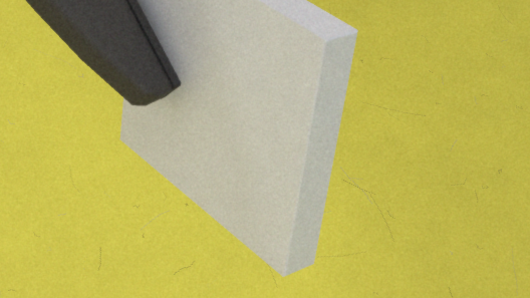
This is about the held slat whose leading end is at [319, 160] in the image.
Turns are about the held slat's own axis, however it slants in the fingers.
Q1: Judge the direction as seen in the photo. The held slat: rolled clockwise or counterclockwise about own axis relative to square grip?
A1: clockwise

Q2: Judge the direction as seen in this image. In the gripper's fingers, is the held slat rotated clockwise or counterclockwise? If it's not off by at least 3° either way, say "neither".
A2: clockwise

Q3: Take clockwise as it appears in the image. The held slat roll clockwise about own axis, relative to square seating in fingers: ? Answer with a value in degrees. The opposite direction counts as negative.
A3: 11.3

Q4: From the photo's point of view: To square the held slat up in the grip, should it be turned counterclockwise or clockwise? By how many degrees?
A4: 11.3° counterclockwise
